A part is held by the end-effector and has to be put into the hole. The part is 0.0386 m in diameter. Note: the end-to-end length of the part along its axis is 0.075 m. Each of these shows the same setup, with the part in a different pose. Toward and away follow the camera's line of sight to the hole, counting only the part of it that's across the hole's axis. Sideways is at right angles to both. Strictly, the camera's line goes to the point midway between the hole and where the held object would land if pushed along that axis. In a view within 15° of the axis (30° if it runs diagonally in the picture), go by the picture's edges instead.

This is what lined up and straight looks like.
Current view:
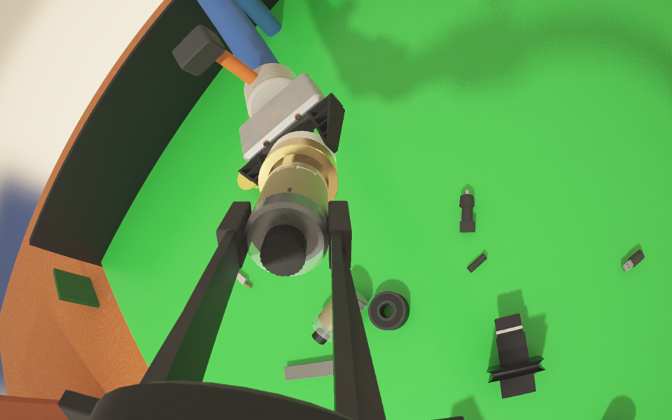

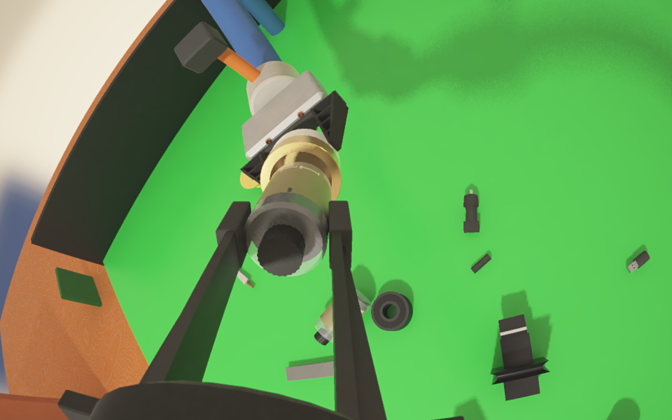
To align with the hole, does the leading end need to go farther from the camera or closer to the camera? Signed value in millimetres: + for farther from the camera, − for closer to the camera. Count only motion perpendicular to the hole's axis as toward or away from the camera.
-2.1
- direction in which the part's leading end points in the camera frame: [0.04, -0.41, 0.91]

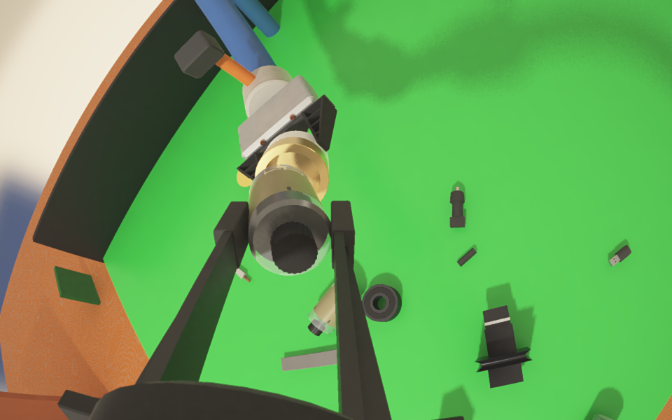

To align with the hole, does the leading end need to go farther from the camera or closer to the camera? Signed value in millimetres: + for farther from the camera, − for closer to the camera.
0.9
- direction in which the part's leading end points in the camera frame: [-0.20, -0.37, 0.91]

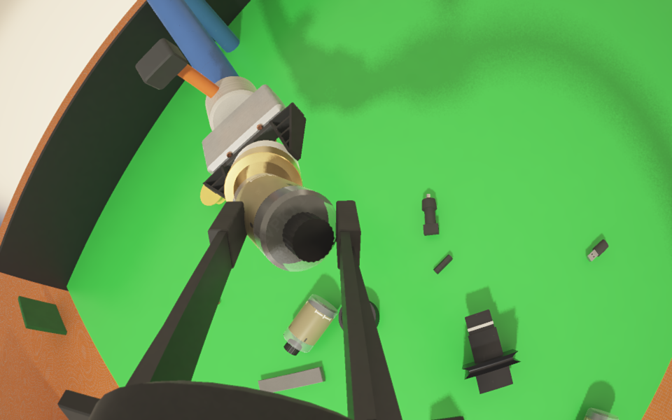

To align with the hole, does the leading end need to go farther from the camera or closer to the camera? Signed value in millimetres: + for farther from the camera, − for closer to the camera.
-2.5
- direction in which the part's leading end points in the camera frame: [-0.45, -0.21, 0.87]

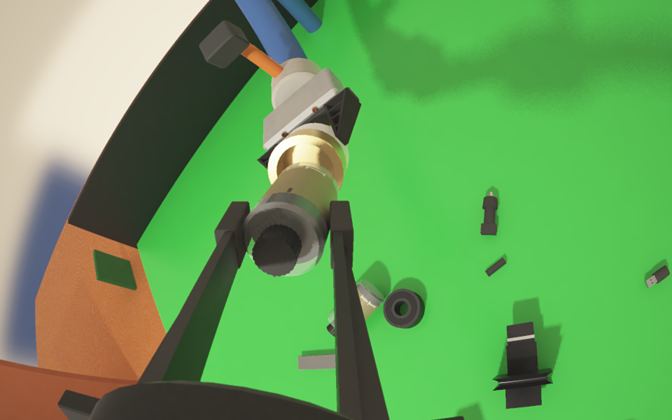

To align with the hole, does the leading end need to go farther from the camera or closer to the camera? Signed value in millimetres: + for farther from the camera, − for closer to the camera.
0.0
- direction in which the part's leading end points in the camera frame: [0.14, -0.41, 0.90]

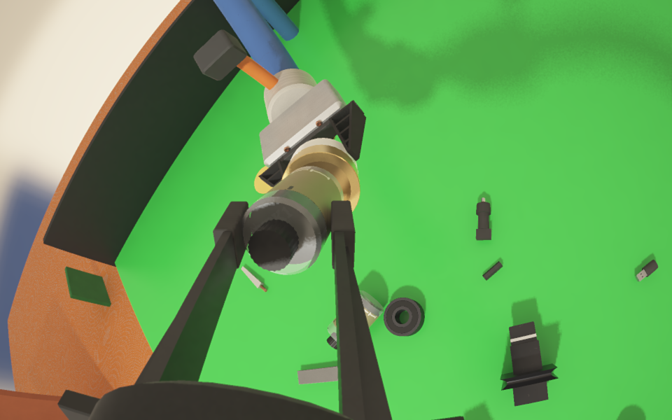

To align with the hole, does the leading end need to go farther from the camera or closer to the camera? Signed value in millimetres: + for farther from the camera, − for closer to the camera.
1.3
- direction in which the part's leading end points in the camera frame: [0.20, -0.33, 0.92]

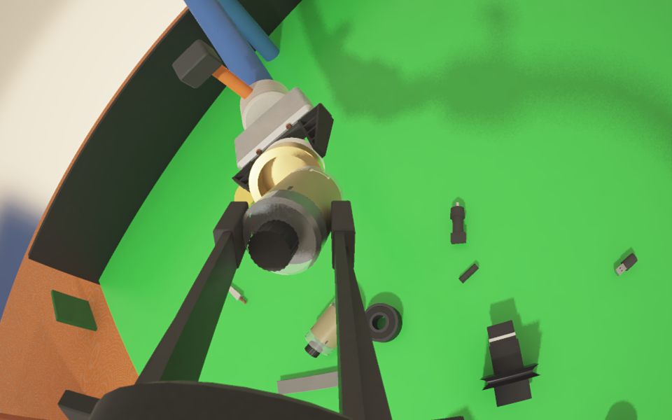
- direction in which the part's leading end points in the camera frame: [0.20, -0.34, 0.92]

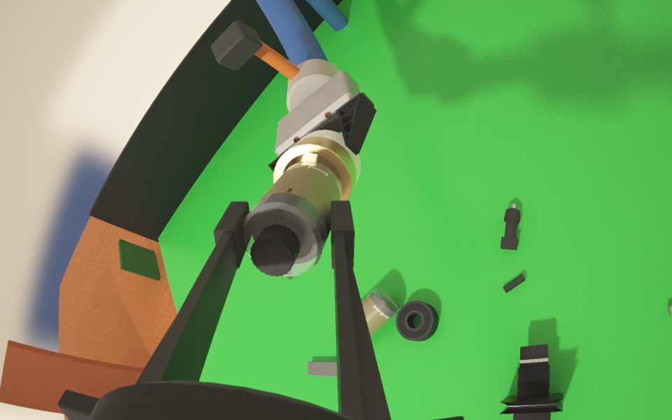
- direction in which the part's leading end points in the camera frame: [0.18, -0.42, 0.89]
